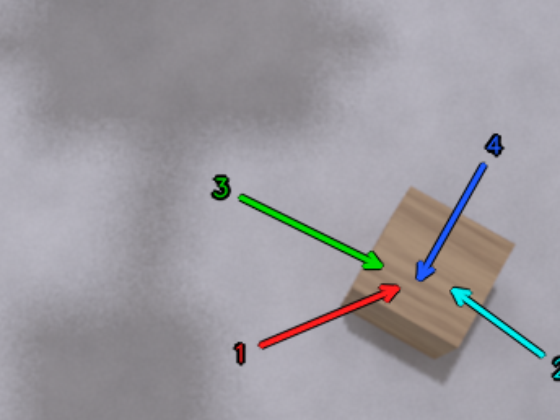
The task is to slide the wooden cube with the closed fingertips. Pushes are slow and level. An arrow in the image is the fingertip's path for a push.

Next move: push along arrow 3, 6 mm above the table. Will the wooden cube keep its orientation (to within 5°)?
Yes

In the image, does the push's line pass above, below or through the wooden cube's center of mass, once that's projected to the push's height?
Through it

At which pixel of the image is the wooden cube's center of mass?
(423, 276)

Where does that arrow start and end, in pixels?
From (241, 197) to (379, 265)
